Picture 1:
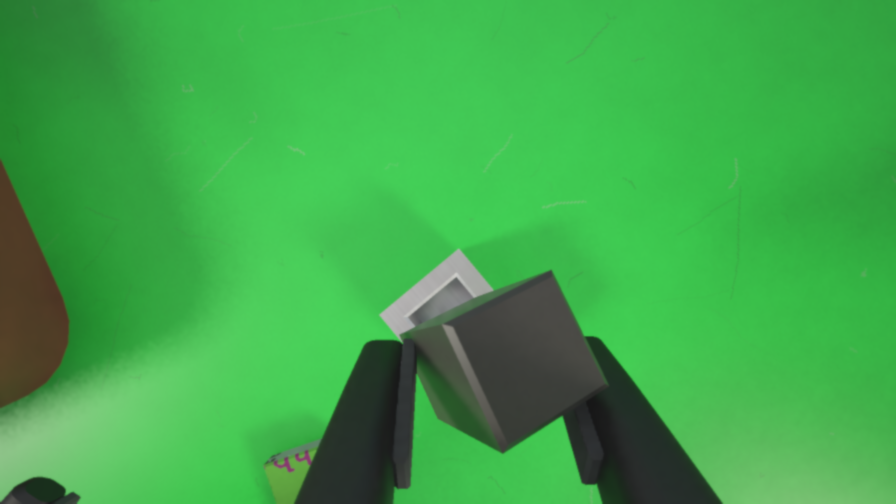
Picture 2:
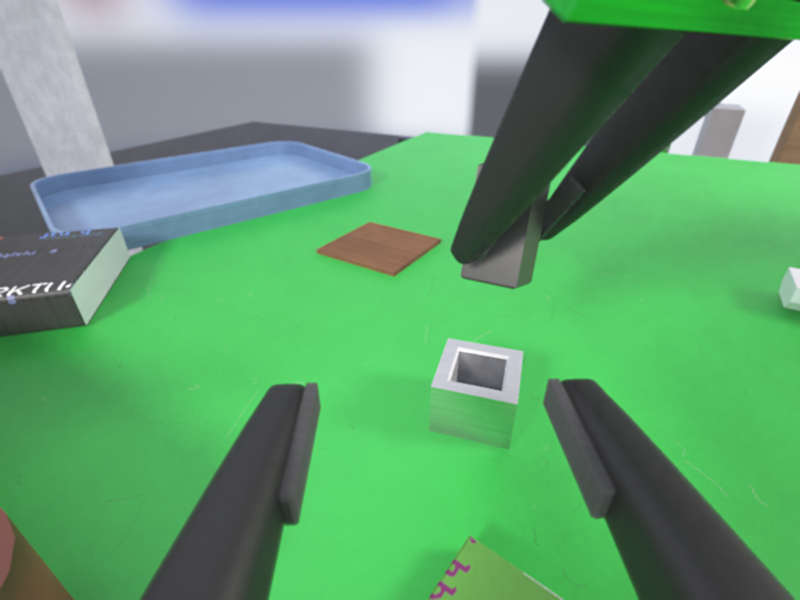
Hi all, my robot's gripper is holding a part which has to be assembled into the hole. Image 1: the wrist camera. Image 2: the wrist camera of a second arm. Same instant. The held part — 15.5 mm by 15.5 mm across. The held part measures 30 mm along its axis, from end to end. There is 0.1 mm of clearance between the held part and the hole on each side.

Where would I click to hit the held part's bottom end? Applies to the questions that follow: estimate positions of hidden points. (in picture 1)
(455, 355)
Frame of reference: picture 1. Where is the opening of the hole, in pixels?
(452, 321)
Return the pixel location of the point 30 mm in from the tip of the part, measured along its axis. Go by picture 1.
(529, 356)
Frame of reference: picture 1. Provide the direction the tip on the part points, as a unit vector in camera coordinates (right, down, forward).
[-0.27, 0.21, 0.94]
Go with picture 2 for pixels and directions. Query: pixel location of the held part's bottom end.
(496, 281)
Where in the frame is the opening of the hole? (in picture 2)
(479, 368)
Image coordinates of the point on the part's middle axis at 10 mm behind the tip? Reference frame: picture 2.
(502, 245)
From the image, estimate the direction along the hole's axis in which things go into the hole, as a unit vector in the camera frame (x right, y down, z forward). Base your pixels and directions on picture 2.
[0.00, 0.85, 0.52]
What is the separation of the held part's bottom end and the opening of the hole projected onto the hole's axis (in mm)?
31.6 mm
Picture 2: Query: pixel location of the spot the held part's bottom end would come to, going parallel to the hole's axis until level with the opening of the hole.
(485, 369)
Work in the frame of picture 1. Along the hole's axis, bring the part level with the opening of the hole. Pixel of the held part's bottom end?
(456, 328)
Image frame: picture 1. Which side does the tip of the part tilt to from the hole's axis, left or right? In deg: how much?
Left, 16 deg
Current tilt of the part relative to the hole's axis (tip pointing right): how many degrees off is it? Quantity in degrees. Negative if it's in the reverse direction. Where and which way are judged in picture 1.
-16
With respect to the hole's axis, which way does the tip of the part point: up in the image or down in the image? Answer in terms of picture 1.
Down
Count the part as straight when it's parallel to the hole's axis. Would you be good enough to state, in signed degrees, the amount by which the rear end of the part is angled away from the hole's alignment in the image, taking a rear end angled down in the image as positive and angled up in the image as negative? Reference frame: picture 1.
-11°
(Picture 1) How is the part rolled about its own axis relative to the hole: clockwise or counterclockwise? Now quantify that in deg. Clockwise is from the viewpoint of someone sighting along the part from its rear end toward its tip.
Clockwise, 15 deg
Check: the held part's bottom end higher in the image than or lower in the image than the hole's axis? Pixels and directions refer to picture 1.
Lower
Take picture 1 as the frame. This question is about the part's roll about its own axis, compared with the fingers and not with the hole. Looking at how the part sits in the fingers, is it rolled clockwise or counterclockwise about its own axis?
Counterclockwise
